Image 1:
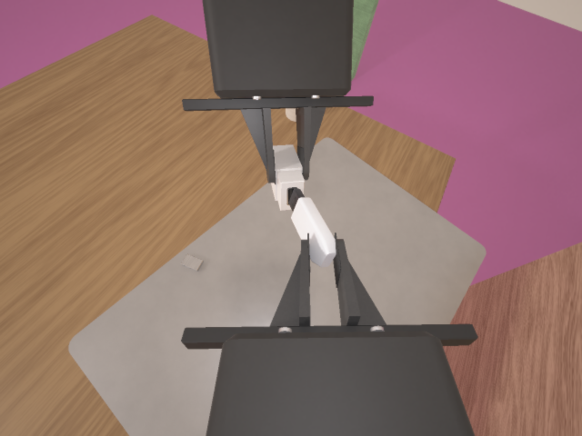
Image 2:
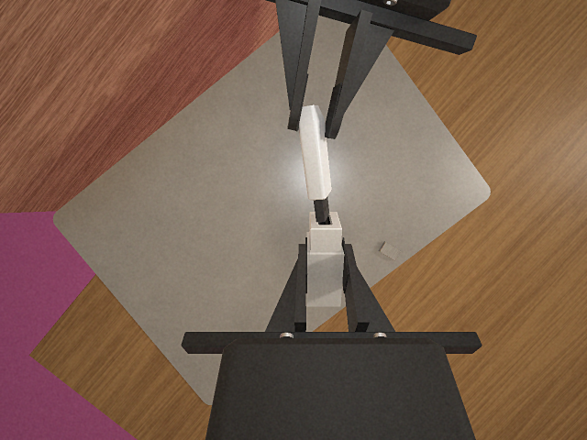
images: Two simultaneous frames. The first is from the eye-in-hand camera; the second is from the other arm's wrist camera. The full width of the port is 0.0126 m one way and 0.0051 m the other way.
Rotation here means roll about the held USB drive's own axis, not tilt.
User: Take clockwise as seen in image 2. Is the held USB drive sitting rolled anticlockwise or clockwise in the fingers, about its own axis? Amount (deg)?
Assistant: Clockwise, 20°
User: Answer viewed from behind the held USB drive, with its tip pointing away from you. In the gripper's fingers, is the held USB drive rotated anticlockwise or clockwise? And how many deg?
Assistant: Clockwise, 20°
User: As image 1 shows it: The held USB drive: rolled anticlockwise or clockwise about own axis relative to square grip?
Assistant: Clockwise
